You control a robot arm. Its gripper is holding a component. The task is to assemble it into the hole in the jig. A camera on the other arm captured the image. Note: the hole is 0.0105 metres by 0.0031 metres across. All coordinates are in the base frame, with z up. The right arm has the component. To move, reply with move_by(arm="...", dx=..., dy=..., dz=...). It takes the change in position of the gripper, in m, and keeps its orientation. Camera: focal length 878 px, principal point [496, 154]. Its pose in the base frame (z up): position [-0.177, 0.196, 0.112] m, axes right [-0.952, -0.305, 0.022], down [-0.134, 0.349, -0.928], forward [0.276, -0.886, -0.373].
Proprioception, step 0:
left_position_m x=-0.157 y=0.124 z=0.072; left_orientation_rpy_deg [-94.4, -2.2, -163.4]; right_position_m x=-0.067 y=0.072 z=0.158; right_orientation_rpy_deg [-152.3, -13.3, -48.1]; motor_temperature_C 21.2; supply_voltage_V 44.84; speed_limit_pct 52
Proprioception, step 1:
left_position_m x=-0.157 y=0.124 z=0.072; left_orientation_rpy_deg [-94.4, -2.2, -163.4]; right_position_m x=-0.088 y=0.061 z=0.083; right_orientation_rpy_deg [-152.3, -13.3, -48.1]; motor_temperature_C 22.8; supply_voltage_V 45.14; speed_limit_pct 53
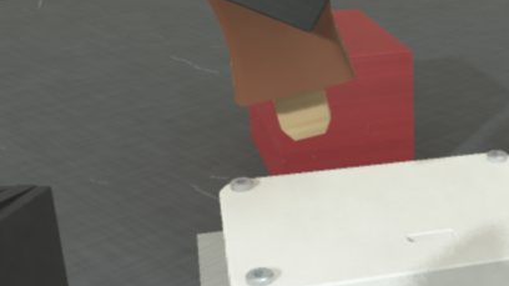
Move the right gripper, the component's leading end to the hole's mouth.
move_by(arm="right", dx=-0.021, dy=-0.014, dz=-0.026)
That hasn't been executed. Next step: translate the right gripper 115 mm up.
move_by(arm="right", dx=0.000, dy=0.000, dz=0.115)
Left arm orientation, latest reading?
[-94.4, -2.2, -163.4]
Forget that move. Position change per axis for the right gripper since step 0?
x=-0.021 y=-0.011 z=-0.075
